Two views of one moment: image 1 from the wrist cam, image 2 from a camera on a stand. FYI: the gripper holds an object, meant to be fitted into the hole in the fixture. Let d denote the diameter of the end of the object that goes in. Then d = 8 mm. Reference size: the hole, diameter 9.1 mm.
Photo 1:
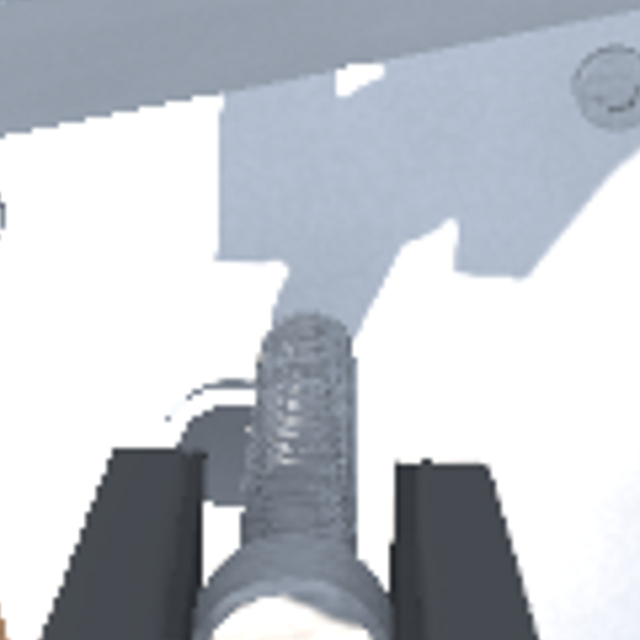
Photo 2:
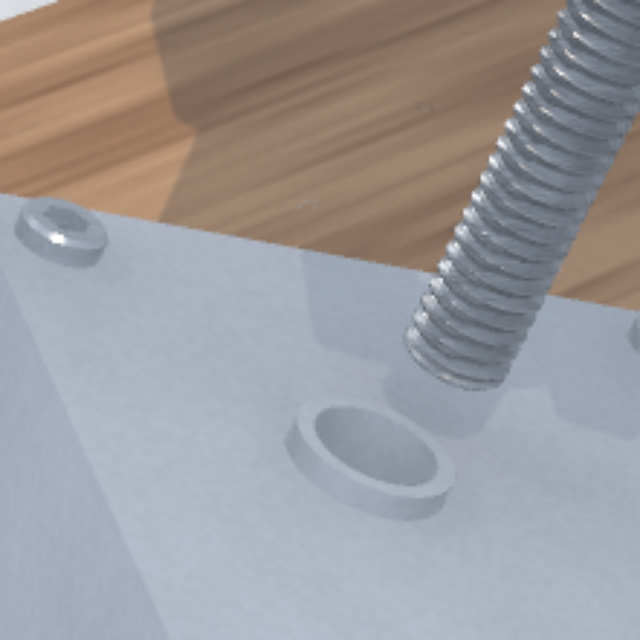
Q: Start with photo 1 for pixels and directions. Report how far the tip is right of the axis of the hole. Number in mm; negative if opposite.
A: +5.3
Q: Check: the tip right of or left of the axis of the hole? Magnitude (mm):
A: right, 5.3 mm
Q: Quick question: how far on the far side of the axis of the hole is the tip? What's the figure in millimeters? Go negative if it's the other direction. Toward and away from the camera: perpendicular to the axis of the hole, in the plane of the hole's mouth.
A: -10.1
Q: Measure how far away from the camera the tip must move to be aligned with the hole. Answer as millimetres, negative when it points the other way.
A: +10.1
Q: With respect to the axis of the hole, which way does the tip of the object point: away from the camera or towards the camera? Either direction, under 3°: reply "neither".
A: neither
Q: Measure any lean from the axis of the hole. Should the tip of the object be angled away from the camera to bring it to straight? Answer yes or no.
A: yes
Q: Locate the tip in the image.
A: (306, 356)
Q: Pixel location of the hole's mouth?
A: (231, 456)
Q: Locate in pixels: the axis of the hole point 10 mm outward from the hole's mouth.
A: (225, 507)
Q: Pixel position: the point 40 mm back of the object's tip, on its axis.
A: (294, 595)
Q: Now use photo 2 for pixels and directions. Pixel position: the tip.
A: (453, 359)
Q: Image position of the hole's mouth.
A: (376, 445)
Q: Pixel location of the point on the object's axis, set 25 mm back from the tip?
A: (598, 63)
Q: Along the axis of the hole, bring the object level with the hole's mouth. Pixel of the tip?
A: (437, 392)
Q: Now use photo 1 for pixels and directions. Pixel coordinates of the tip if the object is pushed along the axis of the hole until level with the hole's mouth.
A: (307, 343)
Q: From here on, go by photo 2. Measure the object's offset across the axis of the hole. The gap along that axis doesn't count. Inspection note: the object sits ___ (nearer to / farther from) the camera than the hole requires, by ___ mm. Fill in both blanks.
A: Farther from, 11.2 mm
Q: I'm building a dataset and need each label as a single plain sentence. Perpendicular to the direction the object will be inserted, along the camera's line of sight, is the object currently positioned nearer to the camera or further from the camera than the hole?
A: It is positioned further from the camera.
